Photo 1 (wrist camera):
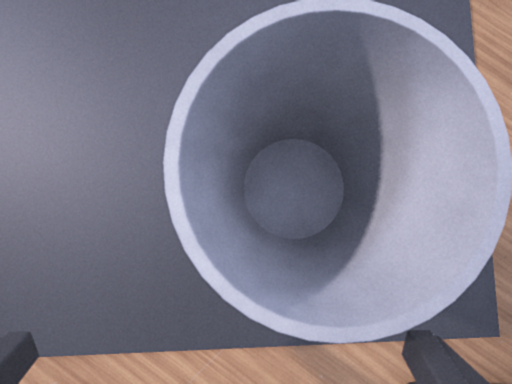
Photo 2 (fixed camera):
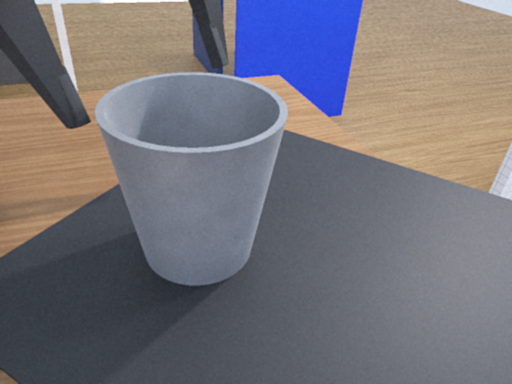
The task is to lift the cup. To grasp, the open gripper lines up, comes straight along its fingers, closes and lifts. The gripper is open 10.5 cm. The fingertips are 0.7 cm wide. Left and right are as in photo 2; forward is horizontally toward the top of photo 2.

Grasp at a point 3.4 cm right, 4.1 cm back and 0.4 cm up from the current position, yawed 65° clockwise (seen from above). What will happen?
It's held firmly, and lifts cleanly.
